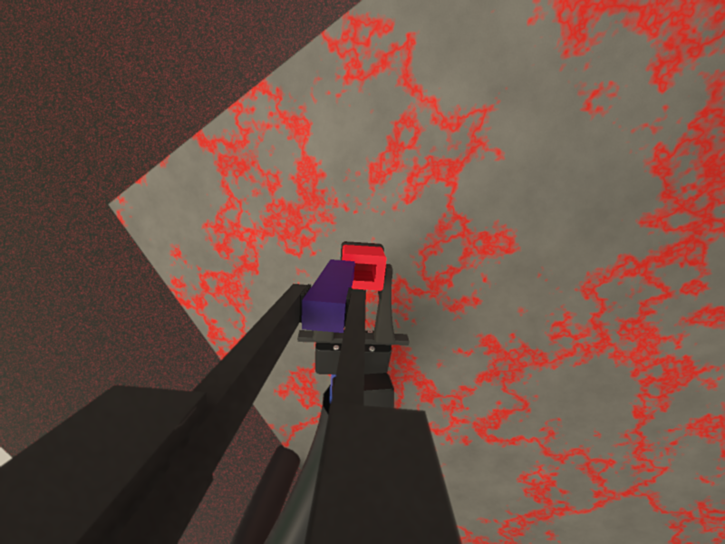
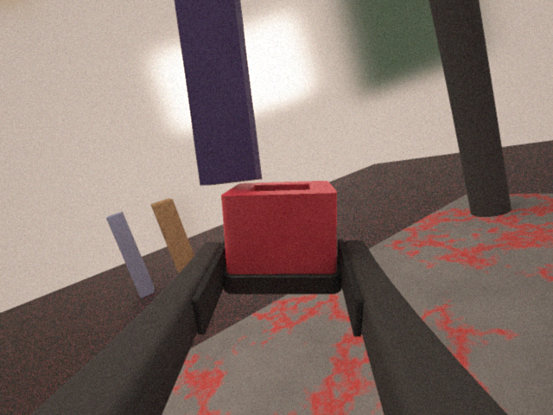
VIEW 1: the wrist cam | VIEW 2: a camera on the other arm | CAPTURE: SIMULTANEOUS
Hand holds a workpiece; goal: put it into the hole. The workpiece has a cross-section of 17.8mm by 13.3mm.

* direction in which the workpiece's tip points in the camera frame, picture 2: [0.12, 0.99, 0.08]
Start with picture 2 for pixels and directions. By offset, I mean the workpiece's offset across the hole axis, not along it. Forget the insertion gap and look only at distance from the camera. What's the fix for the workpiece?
Move it toward the camera.
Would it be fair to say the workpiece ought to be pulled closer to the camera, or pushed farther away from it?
pulled
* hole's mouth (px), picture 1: (363, 272)
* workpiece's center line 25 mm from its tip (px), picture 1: (338, 278)
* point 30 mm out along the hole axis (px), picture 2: (276, 86)
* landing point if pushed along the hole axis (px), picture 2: (233, 187)
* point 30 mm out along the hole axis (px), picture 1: (366, 290)
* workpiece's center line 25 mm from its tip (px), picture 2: (223, 105)
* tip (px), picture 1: (342, 269)
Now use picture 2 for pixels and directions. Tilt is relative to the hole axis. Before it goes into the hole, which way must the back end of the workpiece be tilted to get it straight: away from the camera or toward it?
The back end must be tilted 8° toward the camera.
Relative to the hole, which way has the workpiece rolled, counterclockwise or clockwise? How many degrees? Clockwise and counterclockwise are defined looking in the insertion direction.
0°
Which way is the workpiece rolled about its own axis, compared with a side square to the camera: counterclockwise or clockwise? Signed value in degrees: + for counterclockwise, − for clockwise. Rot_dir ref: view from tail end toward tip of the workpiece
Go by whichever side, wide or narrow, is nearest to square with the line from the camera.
-13
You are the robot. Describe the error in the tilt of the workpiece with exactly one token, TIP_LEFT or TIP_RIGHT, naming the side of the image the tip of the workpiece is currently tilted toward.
TIP_RIGHT
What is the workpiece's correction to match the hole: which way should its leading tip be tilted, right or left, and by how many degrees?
Left, 4 degrees
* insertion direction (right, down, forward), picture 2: [0.04, 0.98, 0.21]
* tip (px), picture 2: (233, 182)
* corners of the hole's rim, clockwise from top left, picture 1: (351, 263), (376, 264), (374, 282), (350, 280)
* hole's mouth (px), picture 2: (280, 187)
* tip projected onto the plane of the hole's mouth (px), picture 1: (342, 268)
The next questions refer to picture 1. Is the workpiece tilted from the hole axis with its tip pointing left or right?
right
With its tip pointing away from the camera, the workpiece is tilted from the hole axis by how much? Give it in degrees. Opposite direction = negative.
8
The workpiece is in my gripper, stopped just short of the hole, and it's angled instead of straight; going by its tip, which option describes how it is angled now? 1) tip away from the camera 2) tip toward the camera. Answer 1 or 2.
1
